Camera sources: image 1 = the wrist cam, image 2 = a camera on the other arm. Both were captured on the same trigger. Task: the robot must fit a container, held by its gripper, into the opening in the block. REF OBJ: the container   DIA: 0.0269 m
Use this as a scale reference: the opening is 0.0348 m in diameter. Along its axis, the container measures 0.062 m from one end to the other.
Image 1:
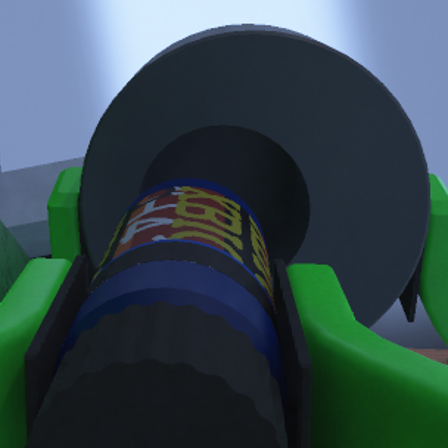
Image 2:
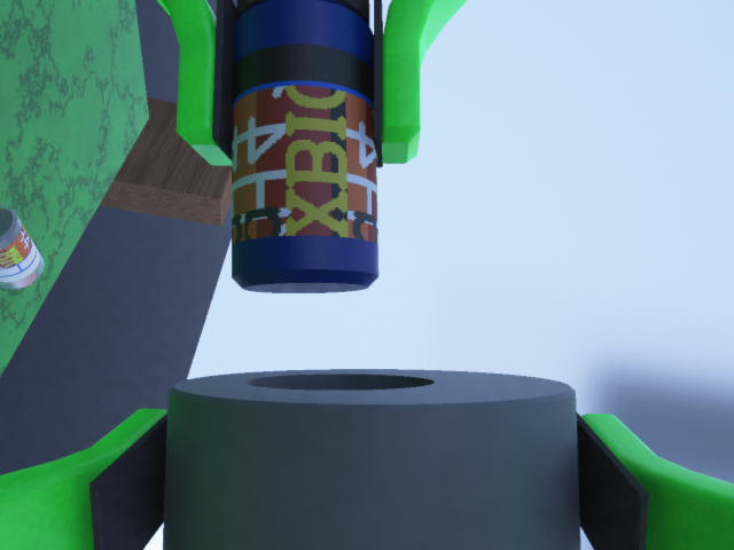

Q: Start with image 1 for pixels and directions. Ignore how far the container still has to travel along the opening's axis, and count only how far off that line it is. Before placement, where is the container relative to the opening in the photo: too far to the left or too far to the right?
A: It's too far to the left.
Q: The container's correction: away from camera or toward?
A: Toward the camera.
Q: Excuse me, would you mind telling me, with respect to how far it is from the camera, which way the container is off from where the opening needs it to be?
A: Too far from the camera
